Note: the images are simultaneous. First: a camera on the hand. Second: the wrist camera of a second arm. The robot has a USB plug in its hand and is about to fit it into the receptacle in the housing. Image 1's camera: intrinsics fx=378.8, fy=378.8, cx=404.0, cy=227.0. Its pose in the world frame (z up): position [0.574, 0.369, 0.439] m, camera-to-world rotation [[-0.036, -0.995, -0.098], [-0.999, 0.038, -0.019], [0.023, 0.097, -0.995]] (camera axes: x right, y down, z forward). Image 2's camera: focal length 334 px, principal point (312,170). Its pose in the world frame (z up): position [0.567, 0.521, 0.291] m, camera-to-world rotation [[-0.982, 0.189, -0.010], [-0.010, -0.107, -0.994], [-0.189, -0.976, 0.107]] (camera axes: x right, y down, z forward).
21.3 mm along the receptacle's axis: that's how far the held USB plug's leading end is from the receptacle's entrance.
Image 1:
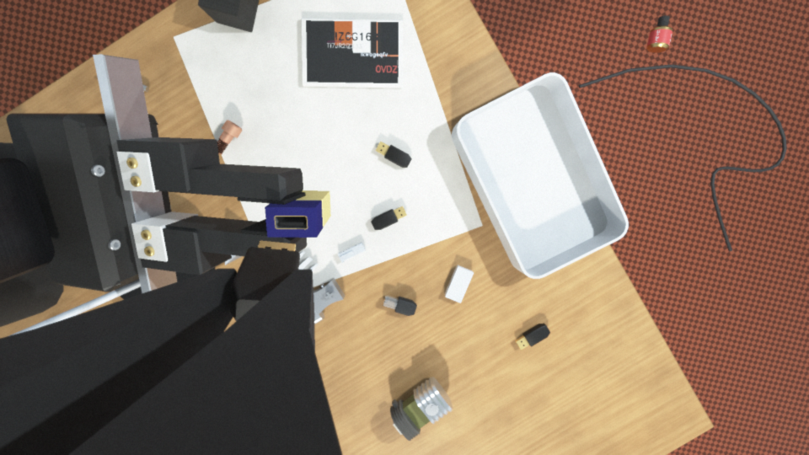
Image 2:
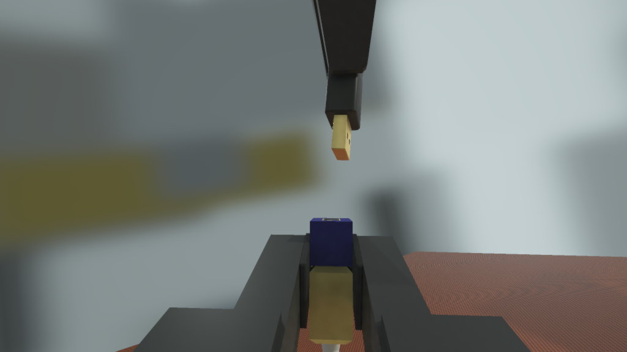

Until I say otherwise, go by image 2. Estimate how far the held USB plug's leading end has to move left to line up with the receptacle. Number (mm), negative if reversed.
3
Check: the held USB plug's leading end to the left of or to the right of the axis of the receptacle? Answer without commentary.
right
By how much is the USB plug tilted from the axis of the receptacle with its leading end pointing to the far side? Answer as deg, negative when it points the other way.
-10
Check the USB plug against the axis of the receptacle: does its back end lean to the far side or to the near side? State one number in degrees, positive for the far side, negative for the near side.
10
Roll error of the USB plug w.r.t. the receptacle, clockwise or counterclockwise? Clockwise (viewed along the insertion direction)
clockwise
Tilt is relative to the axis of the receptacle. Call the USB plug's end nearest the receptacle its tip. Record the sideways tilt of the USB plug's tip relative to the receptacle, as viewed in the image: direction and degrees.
Left, 4°
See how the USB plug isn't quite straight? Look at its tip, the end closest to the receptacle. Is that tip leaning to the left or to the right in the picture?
Left
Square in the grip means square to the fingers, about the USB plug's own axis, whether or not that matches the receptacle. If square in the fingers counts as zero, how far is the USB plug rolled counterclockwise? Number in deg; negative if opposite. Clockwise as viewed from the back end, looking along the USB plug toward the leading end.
-10
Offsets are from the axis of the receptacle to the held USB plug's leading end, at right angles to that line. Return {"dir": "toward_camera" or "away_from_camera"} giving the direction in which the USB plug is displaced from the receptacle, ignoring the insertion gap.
{"dir": "away_from_camera"}
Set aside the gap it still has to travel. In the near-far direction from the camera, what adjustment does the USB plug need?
Move it nearer the camera.
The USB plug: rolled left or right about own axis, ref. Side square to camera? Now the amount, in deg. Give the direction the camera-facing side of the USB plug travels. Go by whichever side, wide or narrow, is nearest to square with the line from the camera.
left, 9°
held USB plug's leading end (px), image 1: (277,247)
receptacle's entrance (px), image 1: (291,222)
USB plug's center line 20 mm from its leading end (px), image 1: (270,274)
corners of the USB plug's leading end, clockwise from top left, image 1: (260,240), (295,243), (294,255), (259,251)
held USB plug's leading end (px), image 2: (340,155)
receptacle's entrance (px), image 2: (331,219)
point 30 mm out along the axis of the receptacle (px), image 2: (331,128)
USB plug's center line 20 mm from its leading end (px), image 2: (344,100)
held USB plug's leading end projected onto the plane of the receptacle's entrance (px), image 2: (340,219)
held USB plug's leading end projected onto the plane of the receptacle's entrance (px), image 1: (293,229)
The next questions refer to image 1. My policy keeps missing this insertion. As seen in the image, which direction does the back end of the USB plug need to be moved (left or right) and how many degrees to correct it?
Left, 10 degrees
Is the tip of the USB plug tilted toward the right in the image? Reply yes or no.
no
